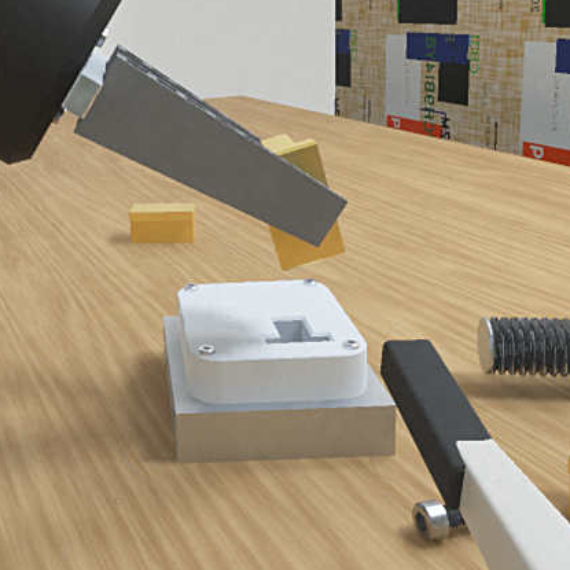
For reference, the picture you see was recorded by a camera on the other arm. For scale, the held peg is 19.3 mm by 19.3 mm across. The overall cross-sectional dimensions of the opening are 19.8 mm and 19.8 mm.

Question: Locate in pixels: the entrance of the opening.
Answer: (292, 329)
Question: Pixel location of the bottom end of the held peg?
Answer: (307, 252)
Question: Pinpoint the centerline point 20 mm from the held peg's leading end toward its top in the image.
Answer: (290, 192)
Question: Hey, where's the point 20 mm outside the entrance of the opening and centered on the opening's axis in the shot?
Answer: (292, 269)
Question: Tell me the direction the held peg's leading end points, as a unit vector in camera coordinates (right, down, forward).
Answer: [0.30, 0.92, 0.24]
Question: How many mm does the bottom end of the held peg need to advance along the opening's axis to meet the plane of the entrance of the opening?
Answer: 27.3 mm
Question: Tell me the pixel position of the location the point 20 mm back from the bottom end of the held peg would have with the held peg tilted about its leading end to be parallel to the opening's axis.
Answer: (307, 189)
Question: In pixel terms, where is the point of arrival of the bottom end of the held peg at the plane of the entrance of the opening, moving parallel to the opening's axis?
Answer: (307, 336)
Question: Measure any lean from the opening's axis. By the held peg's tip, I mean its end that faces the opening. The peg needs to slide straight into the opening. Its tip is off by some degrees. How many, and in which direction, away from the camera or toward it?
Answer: 5.7 degrees, away from the camera.
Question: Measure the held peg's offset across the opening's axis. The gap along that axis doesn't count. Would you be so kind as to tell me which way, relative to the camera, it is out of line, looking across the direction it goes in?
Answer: Toward the camera
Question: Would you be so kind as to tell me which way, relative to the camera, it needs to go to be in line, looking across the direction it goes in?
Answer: Away from the camera
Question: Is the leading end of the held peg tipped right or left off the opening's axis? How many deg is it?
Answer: 13.9° right
